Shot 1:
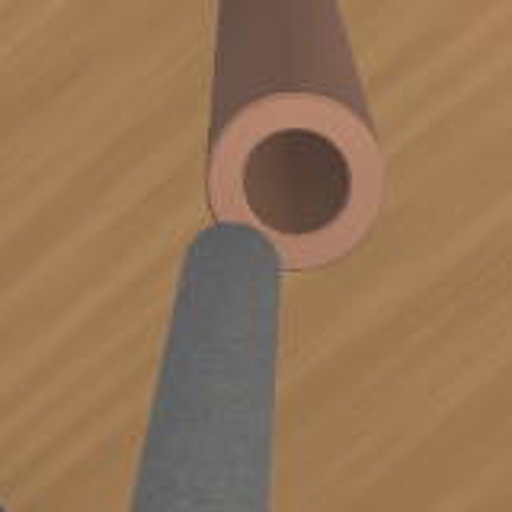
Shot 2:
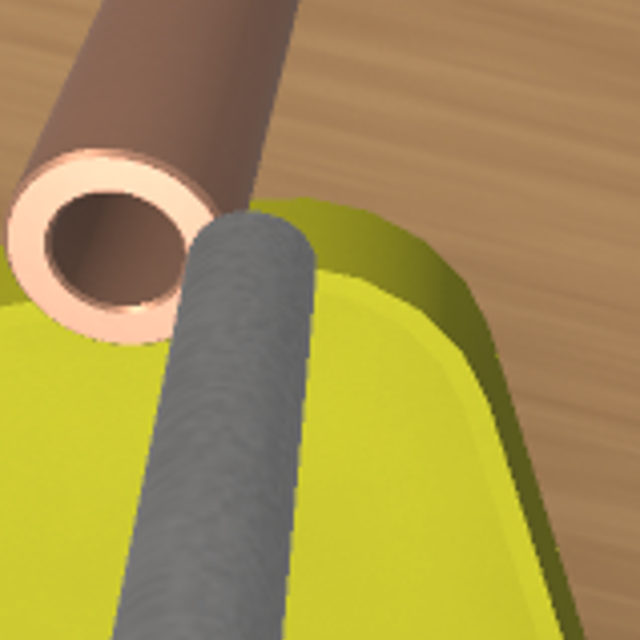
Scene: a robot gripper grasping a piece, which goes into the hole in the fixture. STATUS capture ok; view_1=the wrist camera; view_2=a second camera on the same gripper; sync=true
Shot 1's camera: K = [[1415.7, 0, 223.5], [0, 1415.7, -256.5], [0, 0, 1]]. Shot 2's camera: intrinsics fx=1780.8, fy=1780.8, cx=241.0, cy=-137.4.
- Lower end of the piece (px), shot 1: (231, 270)
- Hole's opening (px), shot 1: (295, 183)
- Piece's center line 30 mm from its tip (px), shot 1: (202, 488)
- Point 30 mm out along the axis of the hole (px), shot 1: (313, 360)
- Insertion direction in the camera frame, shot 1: [0.02, -0.04, 1.00]
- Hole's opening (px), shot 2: (116, 252)
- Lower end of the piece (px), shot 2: (252, 264)
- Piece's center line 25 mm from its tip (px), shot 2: (205, 582)
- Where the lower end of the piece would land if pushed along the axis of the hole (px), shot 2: (253, 261)
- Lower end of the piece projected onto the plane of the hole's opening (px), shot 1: (231, 268)
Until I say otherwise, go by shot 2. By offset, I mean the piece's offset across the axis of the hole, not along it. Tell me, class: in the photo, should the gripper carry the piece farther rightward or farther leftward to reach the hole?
It should carry it farther leftward.
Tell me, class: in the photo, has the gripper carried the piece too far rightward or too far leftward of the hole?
It has carried it too far rightward.
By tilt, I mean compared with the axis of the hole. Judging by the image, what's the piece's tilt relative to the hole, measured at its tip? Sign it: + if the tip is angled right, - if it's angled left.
-3°
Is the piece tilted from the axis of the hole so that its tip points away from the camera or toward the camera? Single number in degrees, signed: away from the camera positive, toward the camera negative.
-1
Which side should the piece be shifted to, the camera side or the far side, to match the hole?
The far side, 2.4 mm.
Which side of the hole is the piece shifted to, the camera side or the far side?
The camera side, 2.4 mm.
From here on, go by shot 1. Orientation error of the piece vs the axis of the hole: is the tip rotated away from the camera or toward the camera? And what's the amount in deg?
Toward, 1 deg
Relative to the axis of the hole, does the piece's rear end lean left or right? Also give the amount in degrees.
Left, 3 deg
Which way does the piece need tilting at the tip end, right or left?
Left
